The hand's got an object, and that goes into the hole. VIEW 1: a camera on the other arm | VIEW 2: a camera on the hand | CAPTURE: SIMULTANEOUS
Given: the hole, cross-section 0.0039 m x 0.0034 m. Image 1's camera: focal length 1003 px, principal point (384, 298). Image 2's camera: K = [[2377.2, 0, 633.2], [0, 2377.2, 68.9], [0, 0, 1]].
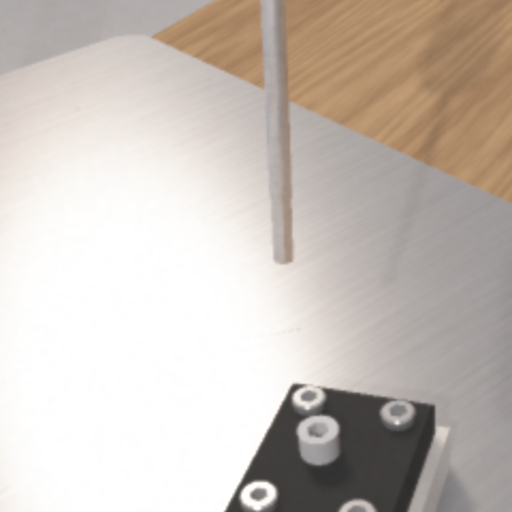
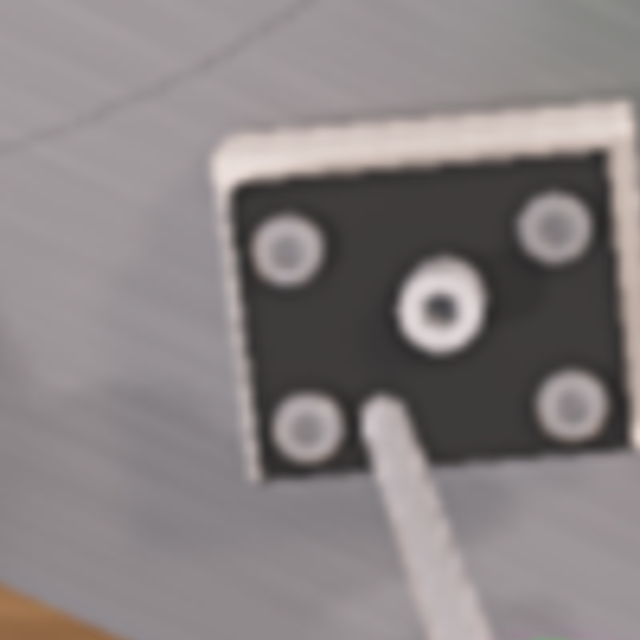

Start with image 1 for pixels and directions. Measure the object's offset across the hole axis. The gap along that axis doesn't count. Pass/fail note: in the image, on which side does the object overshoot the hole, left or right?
Left

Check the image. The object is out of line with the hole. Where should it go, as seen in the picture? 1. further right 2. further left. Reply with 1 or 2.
1

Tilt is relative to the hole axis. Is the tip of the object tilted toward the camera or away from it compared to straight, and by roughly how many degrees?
Toward the camera, 11°

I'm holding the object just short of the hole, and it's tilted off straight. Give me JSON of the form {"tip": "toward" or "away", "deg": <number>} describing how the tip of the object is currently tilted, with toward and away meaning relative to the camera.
{"tip": "toward", "deg": 11}

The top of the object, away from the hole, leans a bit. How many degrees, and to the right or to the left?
4° to the right
